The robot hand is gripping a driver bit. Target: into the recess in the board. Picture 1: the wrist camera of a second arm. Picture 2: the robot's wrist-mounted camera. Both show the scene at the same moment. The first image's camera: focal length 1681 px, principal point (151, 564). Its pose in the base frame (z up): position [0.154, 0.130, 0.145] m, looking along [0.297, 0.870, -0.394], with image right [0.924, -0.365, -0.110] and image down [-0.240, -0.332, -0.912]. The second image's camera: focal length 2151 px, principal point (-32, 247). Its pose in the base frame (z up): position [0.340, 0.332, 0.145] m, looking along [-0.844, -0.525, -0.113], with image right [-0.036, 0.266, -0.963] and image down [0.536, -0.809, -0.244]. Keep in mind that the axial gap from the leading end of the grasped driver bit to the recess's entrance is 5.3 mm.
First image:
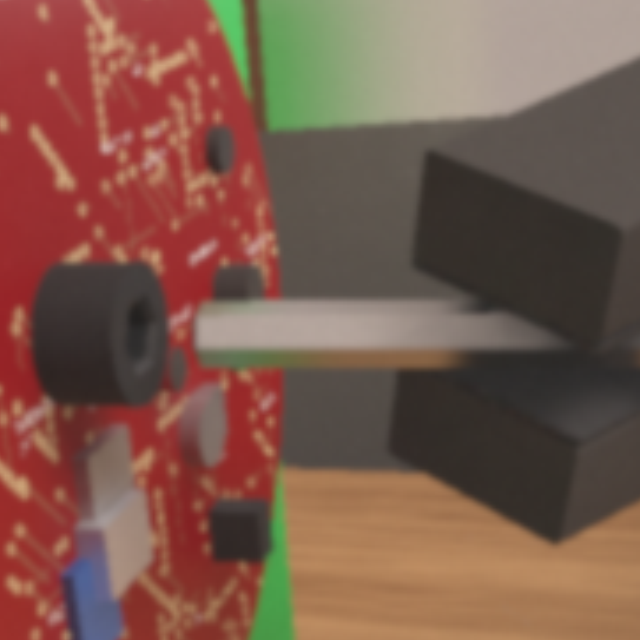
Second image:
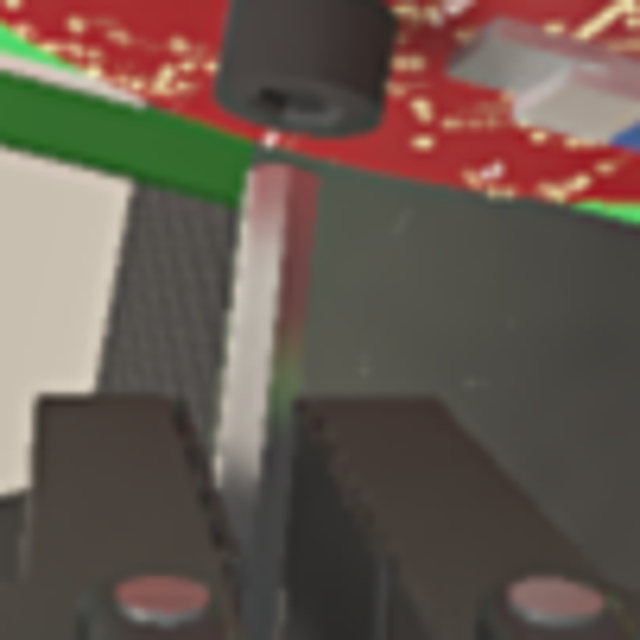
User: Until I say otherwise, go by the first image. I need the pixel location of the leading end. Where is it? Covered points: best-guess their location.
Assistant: (198, 334)

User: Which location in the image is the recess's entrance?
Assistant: (141, 334)

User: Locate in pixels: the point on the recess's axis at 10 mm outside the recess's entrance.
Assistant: (250, 334)

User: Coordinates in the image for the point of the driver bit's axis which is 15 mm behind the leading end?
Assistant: (373, 333)

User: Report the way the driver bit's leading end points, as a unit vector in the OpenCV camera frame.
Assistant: [-0.97, -0.03, 0.24]

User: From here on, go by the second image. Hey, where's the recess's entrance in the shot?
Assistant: (296, 107)

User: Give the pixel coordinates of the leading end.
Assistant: (283, 175)

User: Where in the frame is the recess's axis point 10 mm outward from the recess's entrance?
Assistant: (272, 237)

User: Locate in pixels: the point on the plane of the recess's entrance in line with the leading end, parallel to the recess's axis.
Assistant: (295, 107)

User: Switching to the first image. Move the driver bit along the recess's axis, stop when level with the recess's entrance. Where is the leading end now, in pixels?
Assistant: (141, 334)

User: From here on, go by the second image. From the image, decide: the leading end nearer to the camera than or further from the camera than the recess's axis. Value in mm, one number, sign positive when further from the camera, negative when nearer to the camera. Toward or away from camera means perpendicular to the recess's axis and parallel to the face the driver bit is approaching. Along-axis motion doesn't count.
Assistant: 0

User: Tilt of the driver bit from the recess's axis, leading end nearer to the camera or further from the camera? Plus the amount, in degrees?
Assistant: 8 degrees further

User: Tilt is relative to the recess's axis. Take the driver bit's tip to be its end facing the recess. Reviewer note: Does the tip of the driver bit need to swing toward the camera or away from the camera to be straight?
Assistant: The tip needs to swing 8° toward the camera.

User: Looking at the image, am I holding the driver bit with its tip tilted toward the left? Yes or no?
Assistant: Yes
